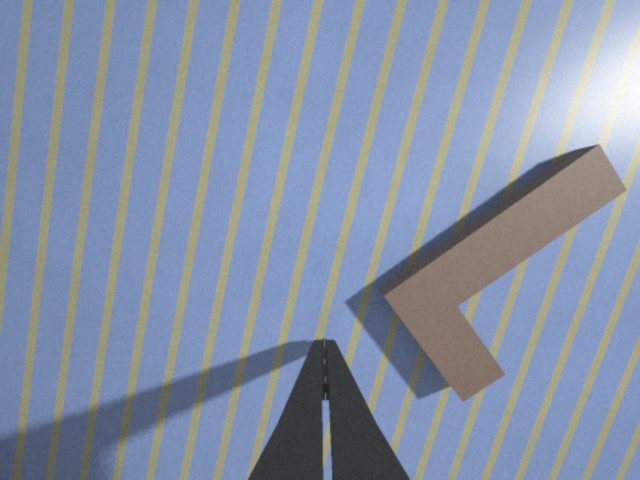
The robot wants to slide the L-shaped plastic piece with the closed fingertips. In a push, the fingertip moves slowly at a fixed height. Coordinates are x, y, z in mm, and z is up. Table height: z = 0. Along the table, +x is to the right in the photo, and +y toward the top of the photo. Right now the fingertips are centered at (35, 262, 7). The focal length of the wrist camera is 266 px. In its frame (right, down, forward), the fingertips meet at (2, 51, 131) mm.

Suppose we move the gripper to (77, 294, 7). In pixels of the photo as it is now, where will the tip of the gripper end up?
(411, 279)

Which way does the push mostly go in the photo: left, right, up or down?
right

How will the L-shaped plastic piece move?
It slides, and turns clockwise by about 10° (seen from above).
